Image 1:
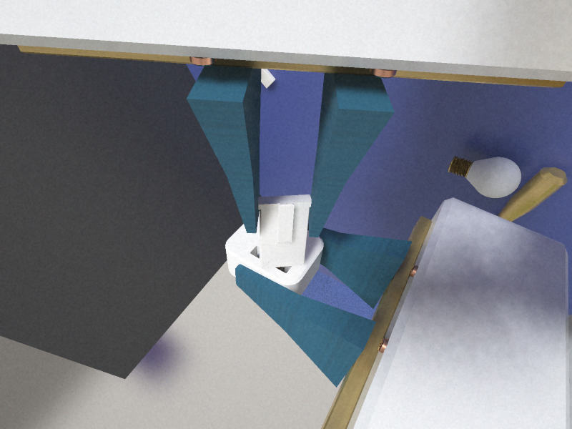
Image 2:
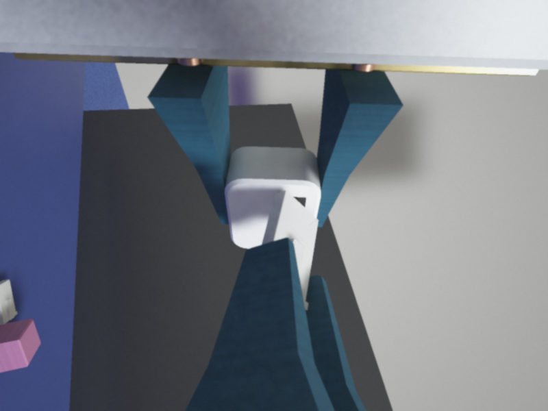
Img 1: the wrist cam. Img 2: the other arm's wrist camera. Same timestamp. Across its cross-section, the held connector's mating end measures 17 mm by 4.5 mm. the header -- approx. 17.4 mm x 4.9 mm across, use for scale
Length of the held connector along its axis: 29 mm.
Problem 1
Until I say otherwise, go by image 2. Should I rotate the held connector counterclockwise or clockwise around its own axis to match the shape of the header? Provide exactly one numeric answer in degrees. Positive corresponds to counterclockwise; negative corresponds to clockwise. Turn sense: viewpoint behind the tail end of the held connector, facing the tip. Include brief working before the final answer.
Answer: Across its tip, its midline runs from (291,208) to (303,205)
Matched to the header, that would run from (290,205) to (304,208)
So it's rolled about 41° counterclockwise
=> -41
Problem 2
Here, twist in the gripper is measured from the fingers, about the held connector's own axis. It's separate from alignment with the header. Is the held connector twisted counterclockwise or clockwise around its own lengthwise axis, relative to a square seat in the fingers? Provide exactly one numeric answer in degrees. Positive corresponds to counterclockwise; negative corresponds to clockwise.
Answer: 12
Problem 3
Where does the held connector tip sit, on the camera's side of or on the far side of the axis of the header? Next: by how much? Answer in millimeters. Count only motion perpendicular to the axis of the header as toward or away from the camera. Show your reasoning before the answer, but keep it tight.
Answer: Image 2: tip at (297,207), header at (296,215)
Image 1: tip at (281,263), header at (271,259)
Let g be the gap along the axis, d the offset away from image 2's camera, and s the offset to the right in image 2
s ≈ 0.4 mm
In image 2 it looks -2.5 mm out along the axis: 0.77 g + 0.64 d = -2.5
In image 1 it looks 4.2 mm across the axis (right is positive): -0.89 d - 0.45 s = 4.2
Solving: g = 0.8 mm, d = -4.9 mm
=> Camera's side, 4.9 mm
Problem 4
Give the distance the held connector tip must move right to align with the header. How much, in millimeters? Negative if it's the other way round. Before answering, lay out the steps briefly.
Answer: Tip at (297,207), header at (296,215)
Gap along the axis ≈ 0.9 mm
Pushed straight in, it lands at (297,205)
Its miss has a component of 1.3 px right
Scale that way ≈ 3.17 px/mm
Offset = 1.3 / 3.17 = 0.4 mm
=> -0.4
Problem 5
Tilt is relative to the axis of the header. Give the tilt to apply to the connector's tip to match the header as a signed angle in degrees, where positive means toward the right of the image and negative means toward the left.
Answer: -12°
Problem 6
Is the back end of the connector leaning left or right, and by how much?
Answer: Left, 12°
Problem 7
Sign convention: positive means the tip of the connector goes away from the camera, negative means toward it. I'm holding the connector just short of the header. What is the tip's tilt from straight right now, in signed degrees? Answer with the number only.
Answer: -6
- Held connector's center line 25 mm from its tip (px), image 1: (284,208)
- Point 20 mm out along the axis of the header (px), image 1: (271,225)
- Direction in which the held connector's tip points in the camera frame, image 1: [-0.04, 0.84, 0.54]
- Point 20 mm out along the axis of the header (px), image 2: (298,270)
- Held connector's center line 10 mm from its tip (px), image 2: (291,234)
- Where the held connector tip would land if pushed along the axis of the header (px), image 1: (281,264)
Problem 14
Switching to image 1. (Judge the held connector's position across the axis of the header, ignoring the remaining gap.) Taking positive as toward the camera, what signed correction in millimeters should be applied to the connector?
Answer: -2.5 mm
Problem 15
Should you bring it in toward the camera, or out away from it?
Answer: Out away from it
